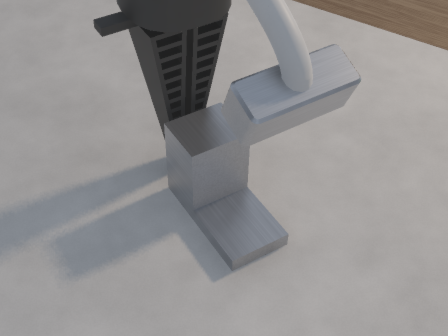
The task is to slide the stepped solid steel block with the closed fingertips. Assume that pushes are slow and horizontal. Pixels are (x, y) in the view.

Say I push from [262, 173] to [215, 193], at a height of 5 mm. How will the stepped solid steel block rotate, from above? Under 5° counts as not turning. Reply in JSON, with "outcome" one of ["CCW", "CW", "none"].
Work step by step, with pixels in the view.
In the view, it goes mostly left.
The center of mass is at [213, 174]. Projected to the push's height, it's at [213, 194].
The push's line passes through the center of mass.
Pushing left, through the center of mass, slides it with almost no turn.
Answer: {"outcome": "none"}
